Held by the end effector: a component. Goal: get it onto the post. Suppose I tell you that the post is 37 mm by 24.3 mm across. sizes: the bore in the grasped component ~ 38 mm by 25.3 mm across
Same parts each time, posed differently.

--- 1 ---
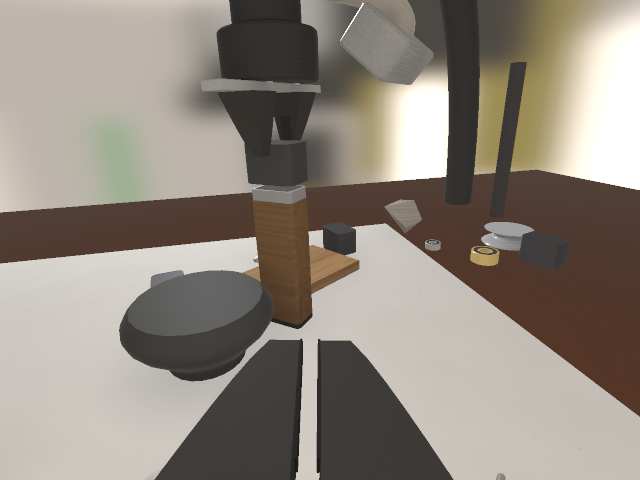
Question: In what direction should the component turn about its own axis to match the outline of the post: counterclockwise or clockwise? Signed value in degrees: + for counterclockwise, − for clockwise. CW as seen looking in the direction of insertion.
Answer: 0
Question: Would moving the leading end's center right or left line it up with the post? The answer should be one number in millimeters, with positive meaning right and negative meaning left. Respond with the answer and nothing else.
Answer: 0.0
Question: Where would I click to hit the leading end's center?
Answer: [278, 181]
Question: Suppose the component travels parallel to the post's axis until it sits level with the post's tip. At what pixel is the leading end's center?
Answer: [278, 187]

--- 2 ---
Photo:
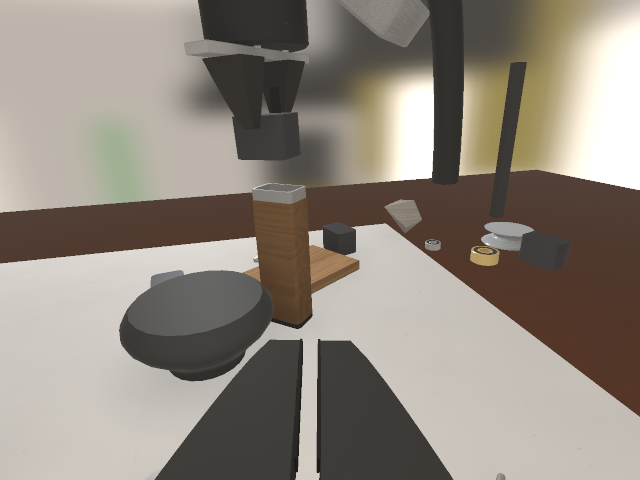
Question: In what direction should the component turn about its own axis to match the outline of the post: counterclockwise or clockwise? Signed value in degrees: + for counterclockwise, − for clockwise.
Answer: -3
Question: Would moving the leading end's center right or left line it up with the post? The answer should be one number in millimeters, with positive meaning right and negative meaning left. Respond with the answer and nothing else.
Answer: +5.0
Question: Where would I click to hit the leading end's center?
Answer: [269, 156]
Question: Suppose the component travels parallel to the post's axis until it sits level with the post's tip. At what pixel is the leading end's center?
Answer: [272, 189]

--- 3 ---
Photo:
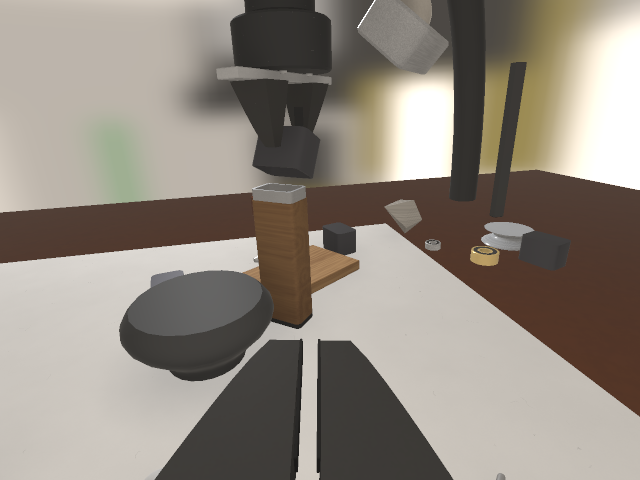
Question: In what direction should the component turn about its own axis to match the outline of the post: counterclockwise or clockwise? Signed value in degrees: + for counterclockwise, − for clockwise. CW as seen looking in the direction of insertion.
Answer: 0
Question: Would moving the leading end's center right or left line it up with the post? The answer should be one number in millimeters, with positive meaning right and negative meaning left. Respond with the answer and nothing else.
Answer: -3.8
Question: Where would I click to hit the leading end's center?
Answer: [282, 172]
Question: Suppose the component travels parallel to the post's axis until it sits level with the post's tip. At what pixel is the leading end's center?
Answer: [283, 189]

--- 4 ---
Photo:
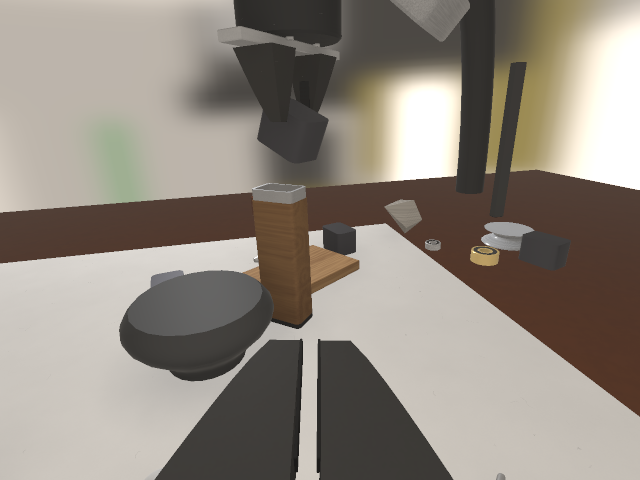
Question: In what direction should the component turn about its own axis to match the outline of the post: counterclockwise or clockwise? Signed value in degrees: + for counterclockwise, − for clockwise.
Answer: +11
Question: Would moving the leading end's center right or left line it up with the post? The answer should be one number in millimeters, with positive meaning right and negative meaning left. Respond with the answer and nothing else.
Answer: -8.2
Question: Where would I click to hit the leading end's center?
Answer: [287, 148]
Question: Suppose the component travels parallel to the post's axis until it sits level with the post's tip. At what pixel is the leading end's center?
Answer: [289, 188]

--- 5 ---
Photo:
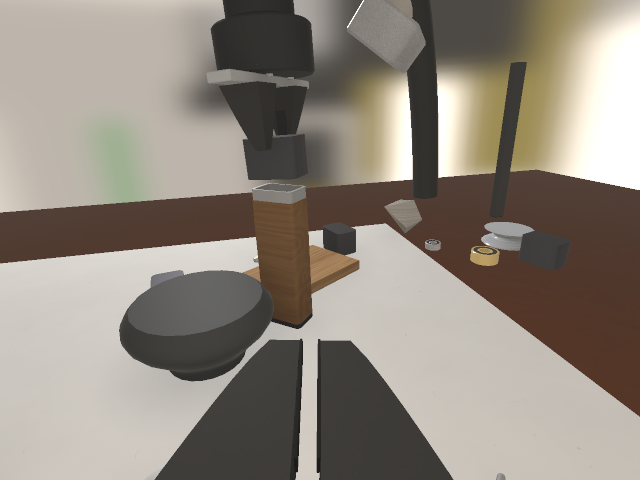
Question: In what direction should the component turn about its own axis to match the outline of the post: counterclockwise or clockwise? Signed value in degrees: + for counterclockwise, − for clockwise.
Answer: -8
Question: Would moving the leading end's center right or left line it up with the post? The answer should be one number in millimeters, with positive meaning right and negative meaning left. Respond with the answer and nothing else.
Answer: -0.5
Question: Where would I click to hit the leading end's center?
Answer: [278, 176]
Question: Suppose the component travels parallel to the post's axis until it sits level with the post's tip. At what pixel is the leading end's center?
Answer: [279, 187]

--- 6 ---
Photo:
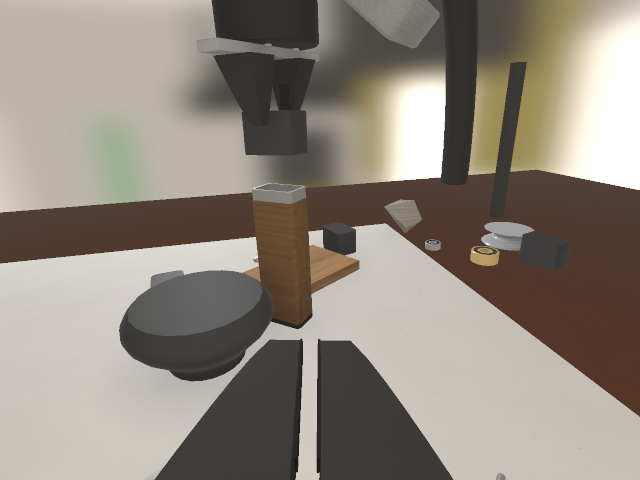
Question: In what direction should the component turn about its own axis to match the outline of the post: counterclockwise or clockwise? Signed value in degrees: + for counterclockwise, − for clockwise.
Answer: -1
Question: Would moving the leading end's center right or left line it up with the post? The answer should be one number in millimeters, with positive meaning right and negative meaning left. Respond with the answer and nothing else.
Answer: -0.4
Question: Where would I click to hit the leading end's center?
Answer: [276, 153]
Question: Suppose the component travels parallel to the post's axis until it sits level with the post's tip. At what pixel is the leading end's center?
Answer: [279, 188]
